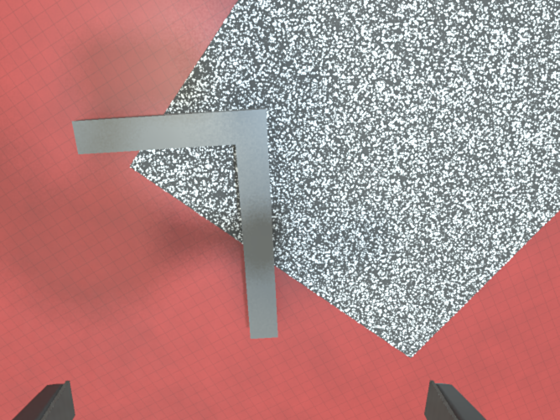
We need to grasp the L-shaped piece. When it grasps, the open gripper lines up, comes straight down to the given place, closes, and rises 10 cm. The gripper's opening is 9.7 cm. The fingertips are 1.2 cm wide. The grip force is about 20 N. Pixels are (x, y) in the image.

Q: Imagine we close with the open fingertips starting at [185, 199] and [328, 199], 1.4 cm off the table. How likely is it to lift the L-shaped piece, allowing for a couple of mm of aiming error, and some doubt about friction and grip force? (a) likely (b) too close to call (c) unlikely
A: b
